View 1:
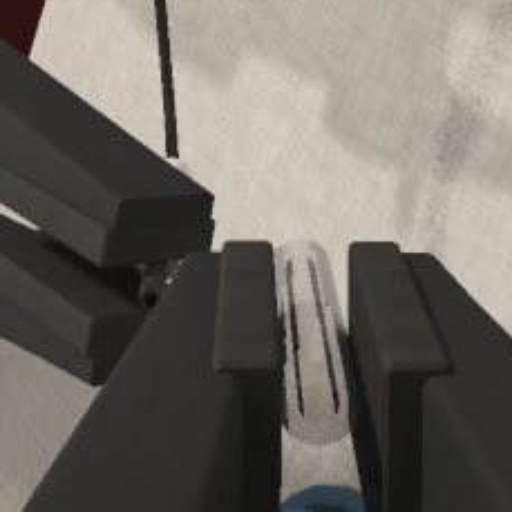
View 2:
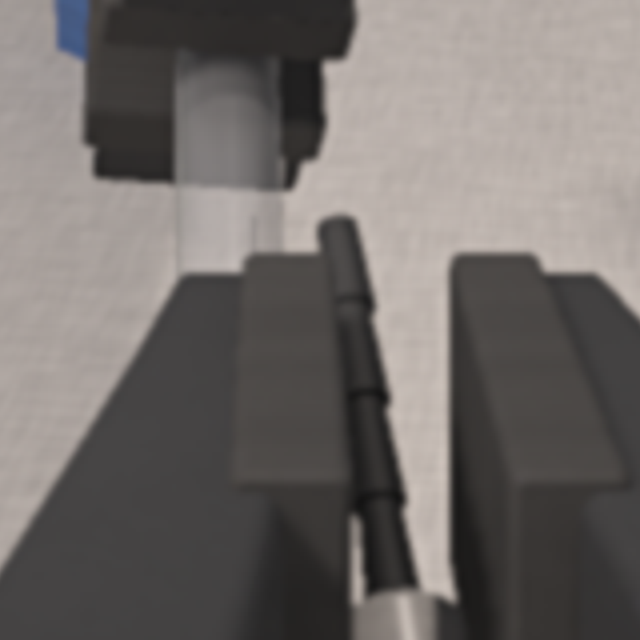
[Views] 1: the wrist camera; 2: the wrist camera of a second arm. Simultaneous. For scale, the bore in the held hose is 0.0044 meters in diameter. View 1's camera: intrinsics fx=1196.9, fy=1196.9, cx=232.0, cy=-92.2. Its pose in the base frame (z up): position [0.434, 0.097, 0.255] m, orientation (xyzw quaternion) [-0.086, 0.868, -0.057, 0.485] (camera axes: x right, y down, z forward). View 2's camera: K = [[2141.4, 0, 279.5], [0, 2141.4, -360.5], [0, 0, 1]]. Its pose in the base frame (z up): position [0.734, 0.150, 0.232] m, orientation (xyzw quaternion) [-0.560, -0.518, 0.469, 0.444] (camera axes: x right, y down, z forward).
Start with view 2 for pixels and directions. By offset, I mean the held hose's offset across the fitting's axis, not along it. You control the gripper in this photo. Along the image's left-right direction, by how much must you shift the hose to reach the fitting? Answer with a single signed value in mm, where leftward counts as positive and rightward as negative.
-9.5 mm
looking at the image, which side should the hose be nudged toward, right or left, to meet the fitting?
right
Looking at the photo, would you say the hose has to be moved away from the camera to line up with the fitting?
No
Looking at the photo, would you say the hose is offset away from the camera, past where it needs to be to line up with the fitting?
Yes
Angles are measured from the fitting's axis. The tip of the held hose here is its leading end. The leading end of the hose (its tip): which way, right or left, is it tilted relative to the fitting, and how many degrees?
Left, 4.7°
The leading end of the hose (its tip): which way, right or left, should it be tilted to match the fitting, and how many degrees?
Right, 4.7°
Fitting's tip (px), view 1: [151, 300]
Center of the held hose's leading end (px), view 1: [300, 269]
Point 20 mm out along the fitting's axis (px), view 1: [144, 340]
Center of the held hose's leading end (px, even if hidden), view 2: [230, 374]
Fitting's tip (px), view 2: [337, 226]
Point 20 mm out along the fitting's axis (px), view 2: [305, 17]
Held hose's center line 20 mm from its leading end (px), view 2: [228, 164]
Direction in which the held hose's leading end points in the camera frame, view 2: [0.03, 0.67, -0.75]
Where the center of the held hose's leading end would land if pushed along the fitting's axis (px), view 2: [232, 389]
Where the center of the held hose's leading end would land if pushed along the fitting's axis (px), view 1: [299, 267]
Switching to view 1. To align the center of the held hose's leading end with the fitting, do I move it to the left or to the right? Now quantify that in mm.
21.9 mm left
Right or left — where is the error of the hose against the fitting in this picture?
Right
